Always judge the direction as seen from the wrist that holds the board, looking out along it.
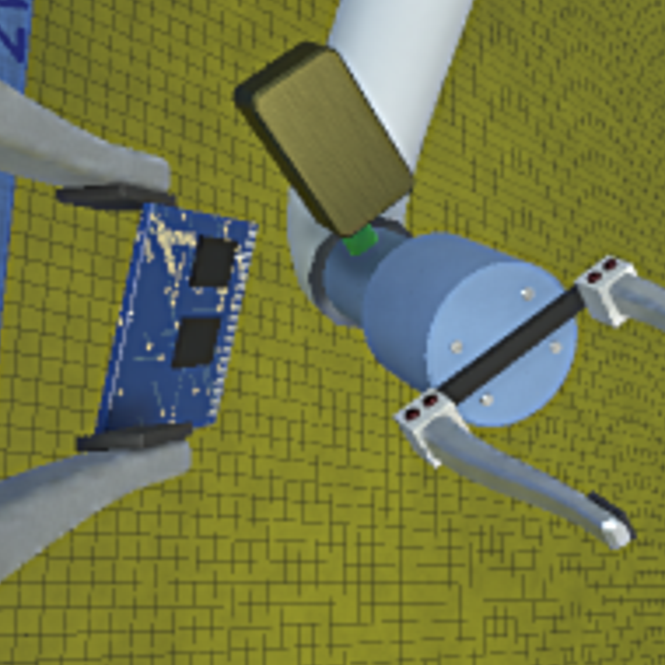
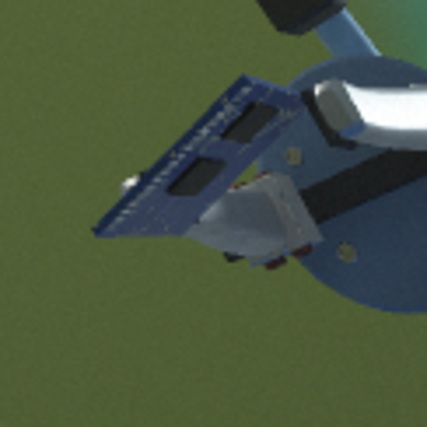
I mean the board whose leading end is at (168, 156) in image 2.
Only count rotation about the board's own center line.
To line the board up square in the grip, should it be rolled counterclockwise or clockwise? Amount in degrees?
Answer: Counterclockwise, 17 degrees
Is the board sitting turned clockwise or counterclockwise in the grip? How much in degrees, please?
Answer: Clockwise, 17 degrees
